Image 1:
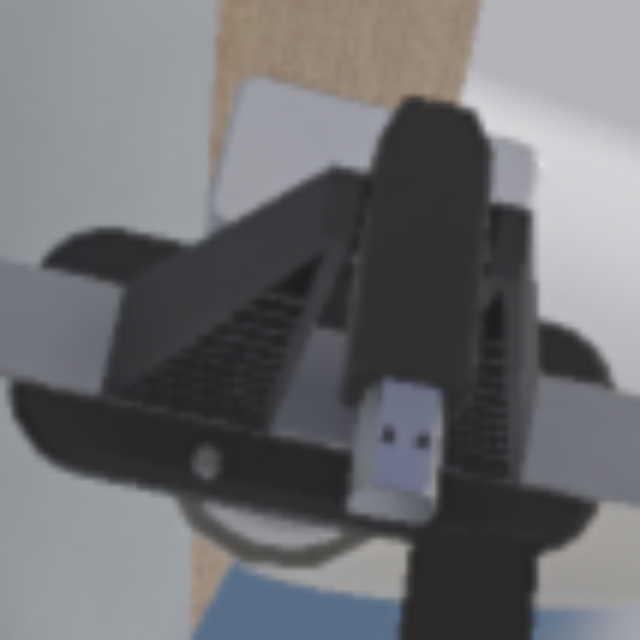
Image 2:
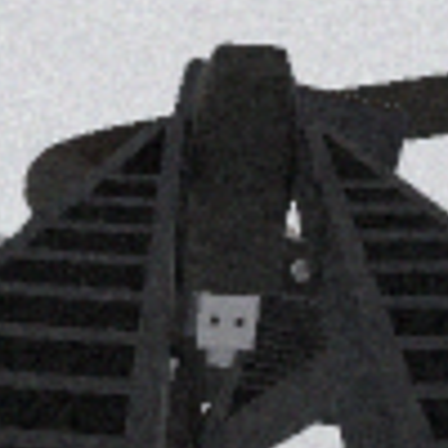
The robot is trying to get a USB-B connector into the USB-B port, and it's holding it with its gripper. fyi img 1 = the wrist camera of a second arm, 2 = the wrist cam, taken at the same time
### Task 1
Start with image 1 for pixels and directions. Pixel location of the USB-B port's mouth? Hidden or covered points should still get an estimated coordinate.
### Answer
(476, 550)

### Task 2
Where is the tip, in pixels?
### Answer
(392, 505)

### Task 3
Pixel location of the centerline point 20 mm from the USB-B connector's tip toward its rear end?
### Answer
(412, 330)

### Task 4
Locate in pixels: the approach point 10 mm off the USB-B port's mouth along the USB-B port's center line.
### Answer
(485, 462)

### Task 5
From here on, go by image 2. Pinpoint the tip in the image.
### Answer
(224, 331)

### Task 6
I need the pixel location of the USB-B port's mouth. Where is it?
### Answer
(155, 356)

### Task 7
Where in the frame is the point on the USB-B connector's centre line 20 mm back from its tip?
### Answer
(234, 230)

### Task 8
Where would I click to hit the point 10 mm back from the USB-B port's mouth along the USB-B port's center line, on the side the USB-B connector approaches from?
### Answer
(156, 308)

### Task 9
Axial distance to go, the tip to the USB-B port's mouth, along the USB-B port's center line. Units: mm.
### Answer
1.1 mm

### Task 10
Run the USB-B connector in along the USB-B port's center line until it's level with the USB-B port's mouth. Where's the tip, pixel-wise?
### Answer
(224, 336)

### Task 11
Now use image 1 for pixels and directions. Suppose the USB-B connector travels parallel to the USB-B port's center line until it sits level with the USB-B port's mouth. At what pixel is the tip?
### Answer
(391, 515)

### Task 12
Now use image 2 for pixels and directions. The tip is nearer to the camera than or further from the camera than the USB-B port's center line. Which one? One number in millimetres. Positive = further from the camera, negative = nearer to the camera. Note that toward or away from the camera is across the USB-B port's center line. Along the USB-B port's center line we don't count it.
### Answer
5.1

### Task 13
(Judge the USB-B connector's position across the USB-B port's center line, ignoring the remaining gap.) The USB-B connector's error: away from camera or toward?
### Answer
Away from the camera.

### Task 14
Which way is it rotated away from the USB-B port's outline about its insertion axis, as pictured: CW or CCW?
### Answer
CCW

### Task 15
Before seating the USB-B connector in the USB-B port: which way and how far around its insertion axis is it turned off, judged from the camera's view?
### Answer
counterclockwise 14°

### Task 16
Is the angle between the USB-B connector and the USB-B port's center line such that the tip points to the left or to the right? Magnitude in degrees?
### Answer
1° left

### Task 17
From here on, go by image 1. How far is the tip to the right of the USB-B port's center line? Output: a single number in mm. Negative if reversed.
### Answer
-8.8
